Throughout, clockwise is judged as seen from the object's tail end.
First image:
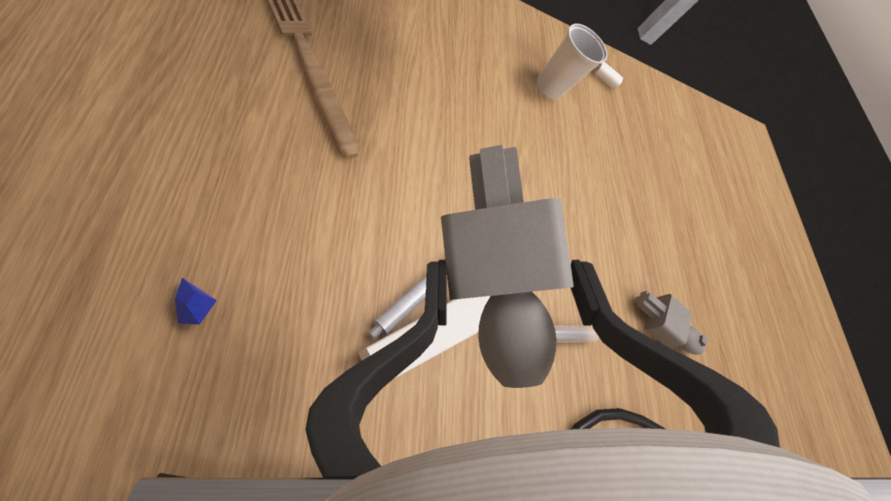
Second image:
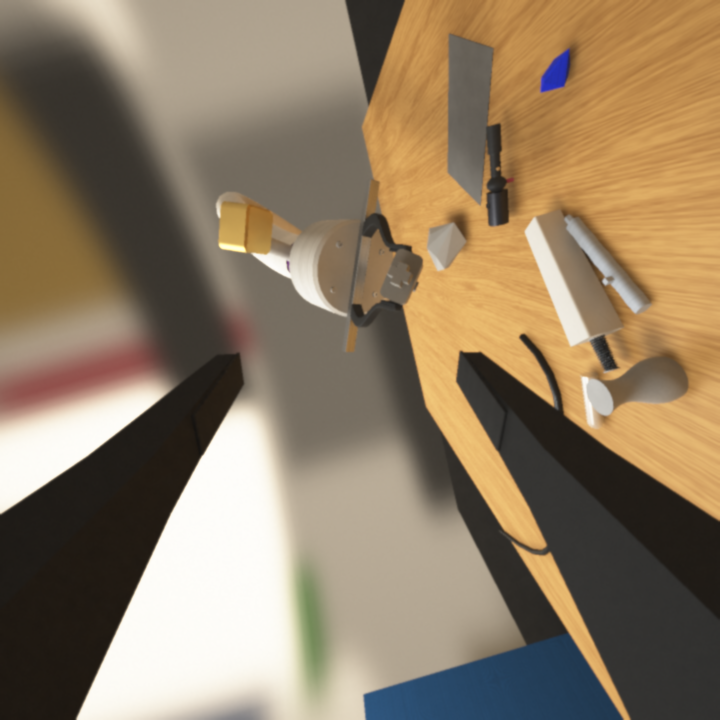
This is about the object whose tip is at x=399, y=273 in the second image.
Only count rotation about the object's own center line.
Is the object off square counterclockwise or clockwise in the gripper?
Counterclockwise
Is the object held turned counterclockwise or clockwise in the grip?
Counterclockwise
